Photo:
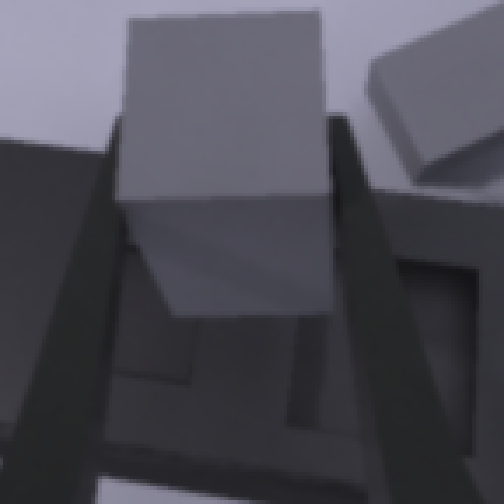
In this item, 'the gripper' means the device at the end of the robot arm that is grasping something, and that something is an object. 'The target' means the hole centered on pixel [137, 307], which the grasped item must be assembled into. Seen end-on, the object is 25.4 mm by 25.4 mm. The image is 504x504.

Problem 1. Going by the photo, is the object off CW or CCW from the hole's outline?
It's off 9° CCW.

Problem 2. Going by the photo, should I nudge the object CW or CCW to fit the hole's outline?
Nudge it 9° CW.

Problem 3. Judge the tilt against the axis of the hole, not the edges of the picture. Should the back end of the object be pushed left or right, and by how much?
Right, 3°

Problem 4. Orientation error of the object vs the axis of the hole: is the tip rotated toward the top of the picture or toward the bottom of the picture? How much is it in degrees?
down, 3 degrees

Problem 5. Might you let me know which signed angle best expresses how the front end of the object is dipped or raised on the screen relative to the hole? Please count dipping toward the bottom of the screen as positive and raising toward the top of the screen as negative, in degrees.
+3°

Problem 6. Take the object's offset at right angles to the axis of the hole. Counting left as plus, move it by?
25.1 mm

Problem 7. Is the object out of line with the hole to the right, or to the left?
right

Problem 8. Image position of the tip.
[252, 238]

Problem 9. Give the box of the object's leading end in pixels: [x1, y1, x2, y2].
[174, 164, 332, 317]

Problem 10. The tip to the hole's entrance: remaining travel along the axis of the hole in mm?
Hard to tell when looking along the axis: about 43 to 66 mm. A look from the side would help.

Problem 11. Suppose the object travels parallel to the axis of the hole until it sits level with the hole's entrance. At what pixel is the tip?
[258, 302]

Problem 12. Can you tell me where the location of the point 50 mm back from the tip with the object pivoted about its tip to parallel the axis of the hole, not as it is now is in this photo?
[241, 122]

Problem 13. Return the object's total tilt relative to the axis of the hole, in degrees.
4 degrees
